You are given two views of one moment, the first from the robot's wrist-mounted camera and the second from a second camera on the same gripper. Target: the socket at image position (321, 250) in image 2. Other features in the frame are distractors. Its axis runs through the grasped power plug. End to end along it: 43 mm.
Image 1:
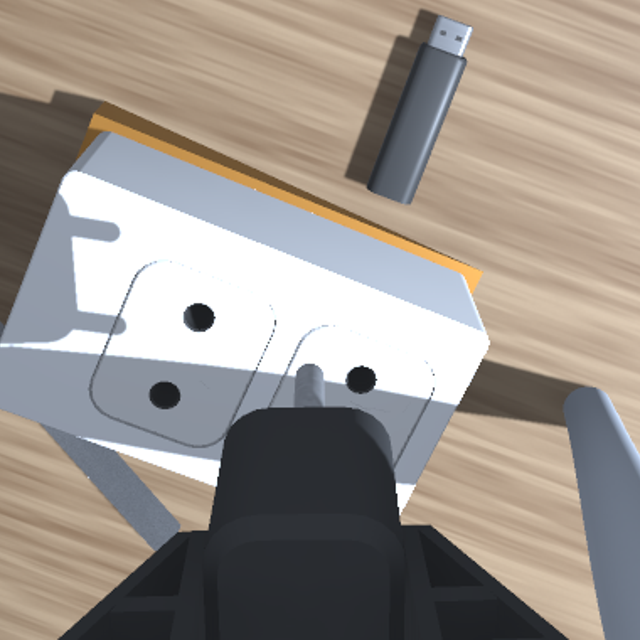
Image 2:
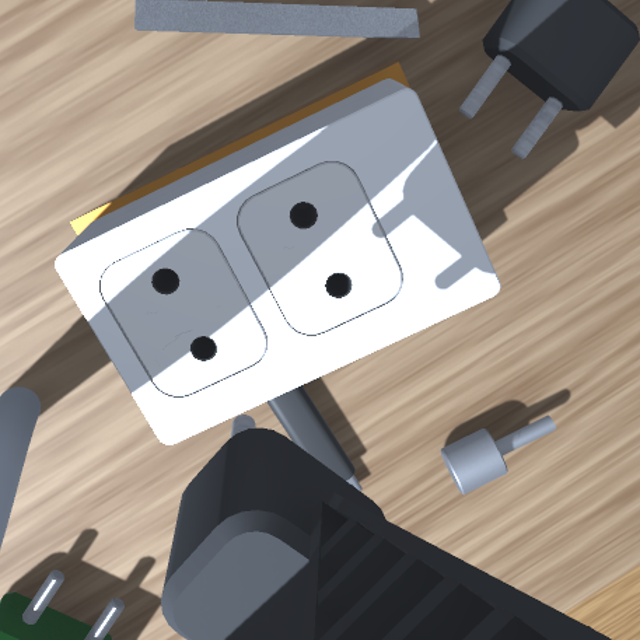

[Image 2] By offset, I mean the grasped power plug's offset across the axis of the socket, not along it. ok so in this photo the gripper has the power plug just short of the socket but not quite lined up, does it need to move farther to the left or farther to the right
farther to the right

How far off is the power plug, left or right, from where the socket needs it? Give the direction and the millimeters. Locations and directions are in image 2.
10.8 mm left

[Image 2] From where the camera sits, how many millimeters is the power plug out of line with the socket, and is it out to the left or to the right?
10.8 mm, to the left

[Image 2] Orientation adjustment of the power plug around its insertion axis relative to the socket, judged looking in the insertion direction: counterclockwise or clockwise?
clockwise

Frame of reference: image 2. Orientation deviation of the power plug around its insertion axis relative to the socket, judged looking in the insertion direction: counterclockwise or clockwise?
counterclockwise

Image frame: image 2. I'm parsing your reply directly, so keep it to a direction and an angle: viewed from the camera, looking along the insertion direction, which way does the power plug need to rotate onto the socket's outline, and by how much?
clockwise 24°

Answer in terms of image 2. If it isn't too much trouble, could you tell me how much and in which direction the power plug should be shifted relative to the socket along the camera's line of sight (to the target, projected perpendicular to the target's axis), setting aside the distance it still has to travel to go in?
26.0 mm toward the camera
